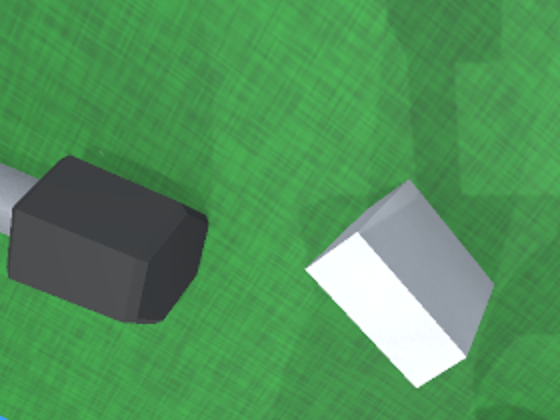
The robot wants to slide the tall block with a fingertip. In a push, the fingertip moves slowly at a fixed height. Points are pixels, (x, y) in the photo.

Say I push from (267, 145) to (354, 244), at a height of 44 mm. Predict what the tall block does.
It slides along with almost no turn.
